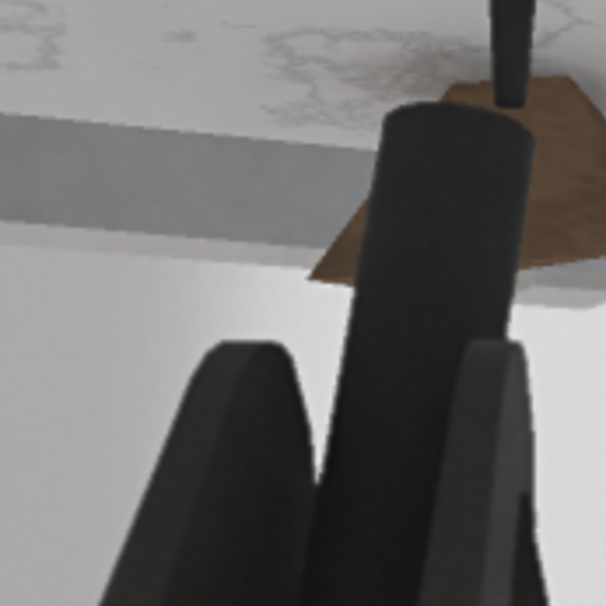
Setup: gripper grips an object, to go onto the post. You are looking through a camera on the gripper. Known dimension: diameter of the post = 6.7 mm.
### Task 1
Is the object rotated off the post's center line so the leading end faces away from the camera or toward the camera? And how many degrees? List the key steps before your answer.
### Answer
If it were straight, the object would be seen about 74° from end-on
It's seen about 70° from end-on
Its back end leans 74 - 70 = 4° toward the camera, so its leading end points away from the camera
Answer: 4° away
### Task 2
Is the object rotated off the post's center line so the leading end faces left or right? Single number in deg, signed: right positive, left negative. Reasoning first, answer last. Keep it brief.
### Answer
Leading end at (460, 128)
20 mm back along its center line: (409, 444)
If it were straight, that would be at (448, 450)
The difference has a component of 38.3 px left
At about 17.03 px/mm, that's 38.3 / 17.03 = 2.2 mm
Its back end leans asin(2.2 / 20) = 6° that way, so its leading end points right
Answer: 6
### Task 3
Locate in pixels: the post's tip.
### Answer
(509, 104)
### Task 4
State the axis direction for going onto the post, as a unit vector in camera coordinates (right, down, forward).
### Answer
[0.00, -0.97, 0.25]
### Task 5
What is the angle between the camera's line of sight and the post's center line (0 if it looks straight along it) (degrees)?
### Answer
73
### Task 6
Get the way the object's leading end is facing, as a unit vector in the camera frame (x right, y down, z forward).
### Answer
[0.10, -0.94, 0.34]
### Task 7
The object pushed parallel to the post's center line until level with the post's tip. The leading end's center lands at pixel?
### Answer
(461, 104)
